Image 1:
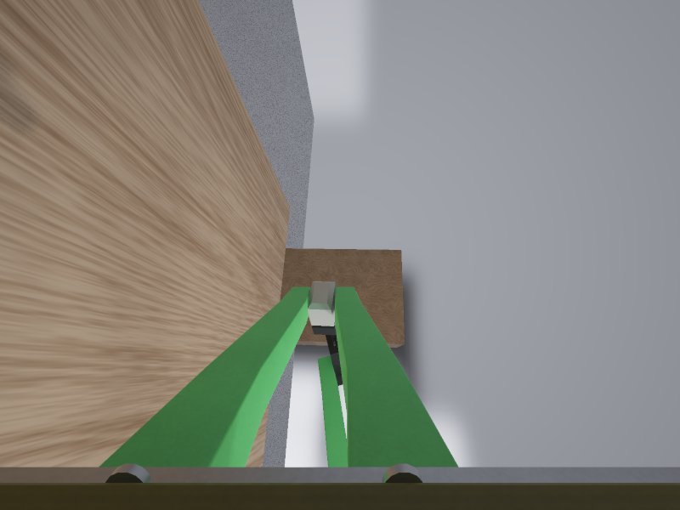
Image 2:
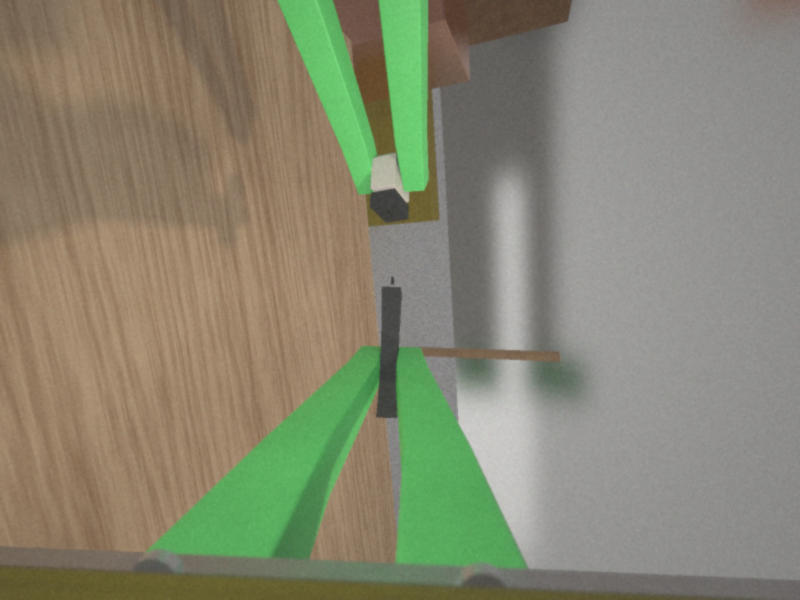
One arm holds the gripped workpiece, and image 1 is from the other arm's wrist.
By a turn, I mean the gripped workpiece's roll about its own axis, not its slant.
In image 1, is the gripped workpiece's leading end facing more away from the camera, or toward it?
Toward
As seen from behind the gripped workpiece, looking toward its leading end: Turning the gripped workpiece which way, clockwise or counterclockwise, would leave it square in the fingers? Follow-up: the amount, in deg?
0.0 deg
